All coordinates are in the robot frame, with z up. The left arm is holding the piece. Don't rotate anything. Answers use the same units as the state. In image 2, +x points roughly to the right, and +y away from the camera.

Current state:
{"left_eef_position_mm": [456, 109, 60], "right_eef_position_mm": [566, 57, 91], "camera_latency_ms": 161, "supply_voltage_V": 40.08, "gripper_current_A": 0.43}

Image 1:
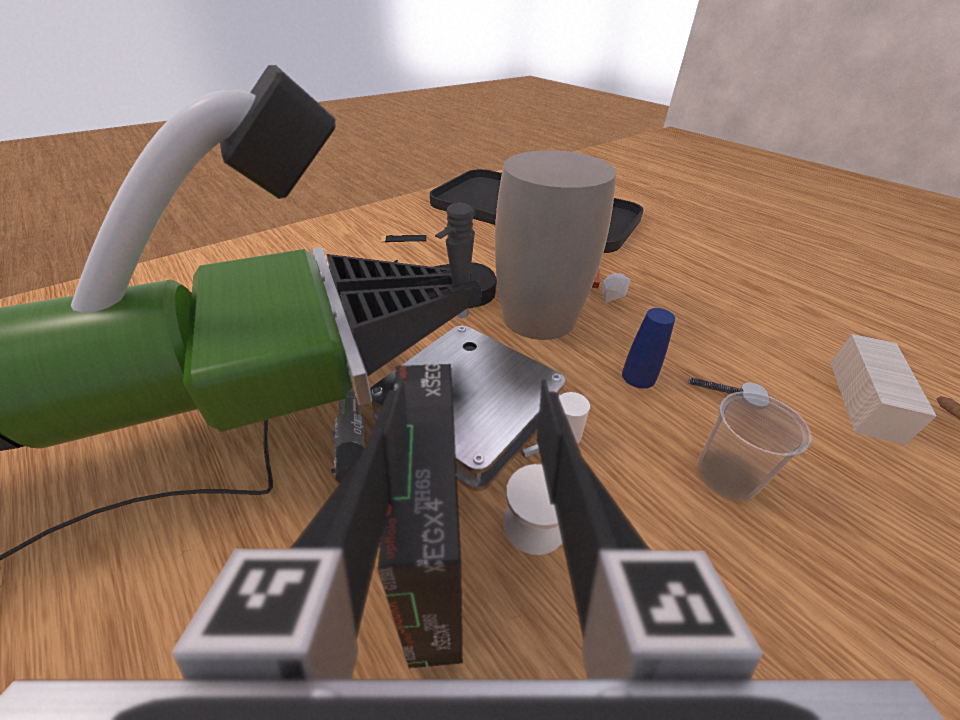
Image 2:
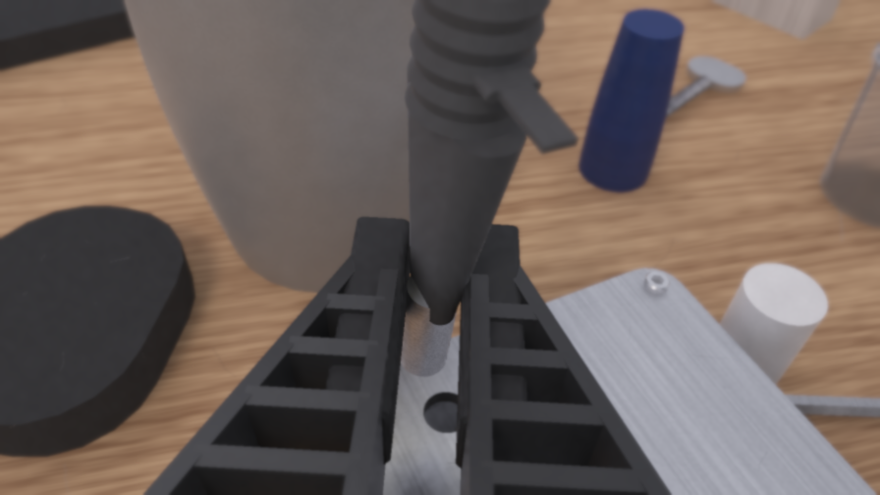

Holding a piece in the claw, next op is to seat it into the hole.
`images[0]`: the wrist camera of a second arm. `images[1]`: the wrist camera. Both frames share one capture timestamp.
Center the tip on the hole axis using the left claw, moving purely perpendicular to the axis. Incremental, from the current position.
[5, 3, 0]
